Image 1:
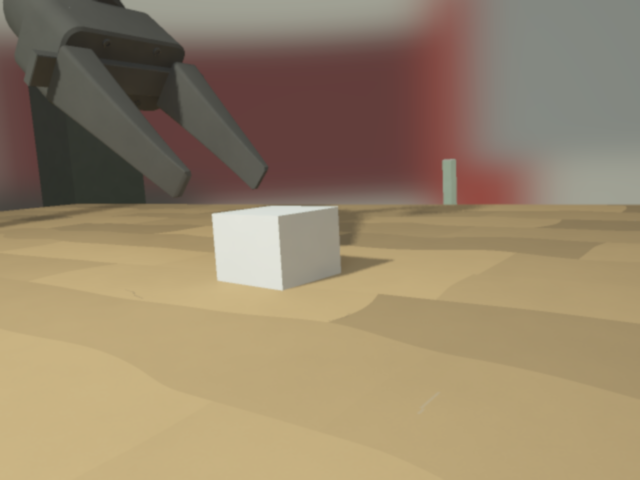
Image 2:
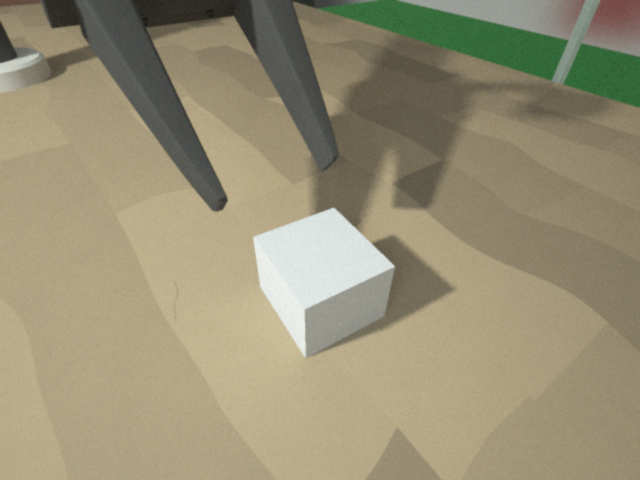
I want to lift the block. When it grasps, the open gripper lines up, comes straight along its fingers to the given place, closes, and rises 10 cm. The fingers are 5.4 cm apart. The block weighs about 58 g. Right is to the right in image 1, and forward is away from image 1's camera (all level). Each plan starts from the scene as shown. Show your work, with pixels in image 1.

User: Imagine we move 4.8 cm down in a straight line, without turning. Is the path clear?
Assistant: Path of the gripper's tip: [225, 182] to [232, 272]
Height above the table: 4.8 cm to -0.1 cm
After 4.2 cm, a finger hits the table at [181, 281].
Answer: No.

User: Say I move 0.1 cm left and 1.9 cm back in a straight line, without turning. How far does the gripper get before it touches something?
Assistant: Path of the gripper's tip: [225, 182] to [217, 184]
Height above the table: 4.8 cm to 4.8 cm
Nothing is in the way.
Answer: All the way
